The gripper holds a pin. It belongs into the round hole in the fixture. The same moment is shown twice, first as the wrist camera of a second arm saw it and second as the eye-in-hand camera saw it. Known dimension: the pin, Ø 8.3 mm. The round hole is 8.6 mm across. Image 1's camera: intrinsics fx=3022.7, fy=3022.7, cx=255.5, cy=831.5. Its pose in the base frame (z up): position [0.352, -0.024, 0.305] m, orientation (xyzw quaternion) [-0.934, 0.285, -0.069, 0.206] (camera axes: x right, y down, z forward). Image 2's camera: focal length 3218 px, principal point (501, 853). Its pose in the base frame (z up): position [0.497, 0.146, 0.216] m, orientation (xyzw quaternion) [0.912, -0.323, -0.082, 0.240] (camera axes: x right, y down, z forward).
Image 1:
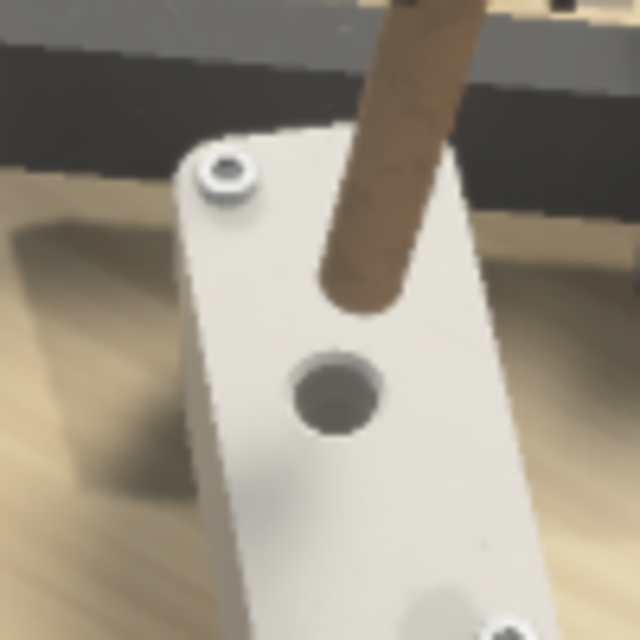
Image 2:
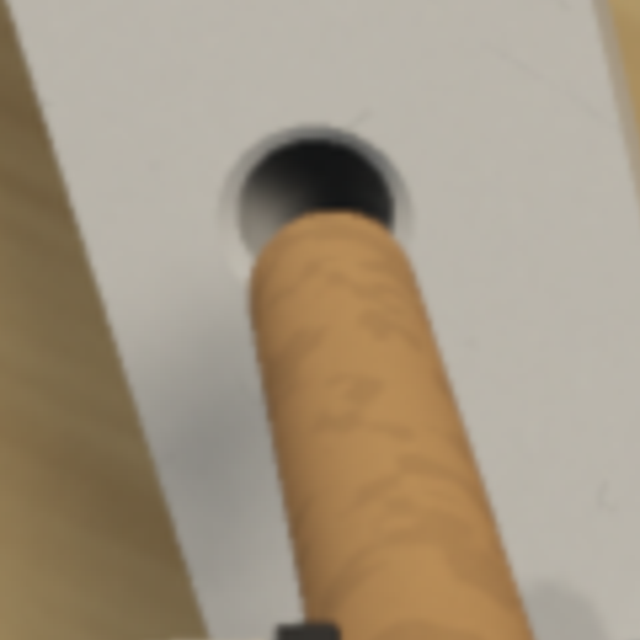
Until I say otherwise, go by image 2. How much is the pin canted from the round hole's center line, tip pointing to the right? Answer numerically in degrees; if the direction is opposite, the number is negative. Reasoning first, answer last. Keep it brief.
Tip at (332, 295)
30 mm back along its center line: (393, 535)
If it were straight, that would be at (302, 546)
The difference has a component of 88.1 px to the right
At about 24.75 px/mm, that's 88.1 / 24.75 = 3.6 mm
Its back end leans asin(3.6 / 30) = 7° that way, so its tip points to the left
Final answer: -7
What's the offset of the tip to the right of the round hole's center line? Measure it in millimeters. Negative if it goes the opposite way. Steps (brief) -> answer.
Tip at (332, 295), round hole at (315, 221)
Gap along the axis ≈ 17.0 mm
Pushed straight in, it lands at (345, 187)
Its miss has a component of 25.0 px to the right
Scale that way ≈ 18.81 px/mm
Offset = 25.0 / 18.81 = 1.3 mm
Final answer: 1.3
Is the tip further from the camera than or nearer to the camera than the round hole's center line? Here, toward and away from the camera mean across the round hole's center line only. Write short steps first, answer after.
Image 2: tip at (332, 295), round hole at (315, 221)
Image 1: tip at (360, 280), round hole at (335, 394)
Let g be the gap along the axis, d the offset away from image 2's camera, and s the offset to the right in image 2
s ≈ 1.3 mm
In image 2 it looks 3.4 mm out along the axis: 0.32 g + 0.95 d - 0.01 s = 3.4
In image 1 it looks 10.9 mm out along the axis: 0.55 g - 0.82 d - 0.14 s = 10.9
Solving: g = 17.0 mm, d = -2.1 mm
Final answer: nearer
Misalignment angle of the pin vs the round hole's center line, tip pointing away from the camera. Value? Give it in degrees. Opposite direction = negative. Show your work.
If it were straight, the pin would be seen about 20° from end-on
It's seen about 19° from end-on
Its back end leans 20 - 19 = 1° nearer to the camera, so its tip points further from the camera
Final answer: 1
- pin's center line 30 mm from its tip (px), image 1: (416, 76)
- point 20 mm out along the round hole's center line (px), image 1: (342, 276)
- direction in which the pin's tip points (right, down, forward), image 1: [-0.13, 0.42, 0.90]
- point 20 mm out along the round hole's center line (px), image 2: (296, 354)
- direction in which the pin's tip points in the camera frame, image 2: [-0.13, -0.47, 0.87]
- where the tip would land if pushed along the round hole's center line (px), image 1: (353, 379)
